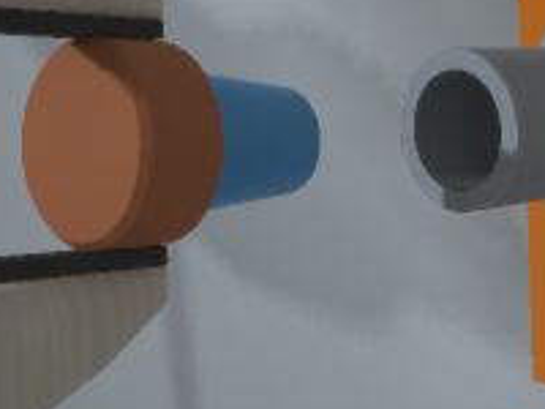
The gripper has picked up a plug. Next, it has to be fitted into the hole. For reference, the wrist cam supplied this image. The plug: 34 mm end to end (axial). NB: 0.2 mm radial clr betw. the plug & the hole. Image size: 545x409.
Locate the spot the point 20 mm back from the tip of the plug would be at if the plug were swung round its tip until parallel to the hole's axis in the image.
[151, 151]
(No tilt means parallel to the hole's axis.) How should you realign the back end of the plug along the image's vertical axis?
Tilt it down
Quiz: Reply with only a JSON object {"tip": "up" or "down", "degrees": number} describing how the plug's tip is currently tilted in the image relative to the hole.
{"tip": "down", "degrees": 3}
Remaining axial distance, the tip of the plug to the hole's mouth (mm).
27.5 mm
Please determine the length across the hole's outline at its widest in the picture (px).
123
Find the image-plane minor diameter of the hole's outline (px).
87
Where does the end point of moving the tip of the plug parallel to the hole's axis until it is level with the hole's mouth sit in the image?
[427, 128]
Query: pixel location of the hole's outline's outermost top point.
[450, 69]
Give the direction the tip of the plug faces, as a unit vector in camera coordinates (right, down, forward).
[0.61, -0.01, 0.79]
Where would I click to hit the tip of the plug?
[279, 140]
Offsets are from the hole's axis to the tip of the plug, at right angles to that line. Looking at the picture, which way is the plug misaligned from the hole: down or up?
Up
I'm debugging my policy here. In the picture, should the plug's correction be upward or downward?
Downward
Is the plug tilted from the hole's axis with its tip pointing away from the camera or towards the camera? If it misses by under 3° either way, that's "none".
away
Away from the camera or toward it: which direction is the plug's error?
Away from the camera.
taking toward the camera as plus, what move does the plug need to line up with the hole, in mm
+5.9 mm
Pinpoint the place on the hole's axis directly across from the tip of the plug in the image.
[307, 143]
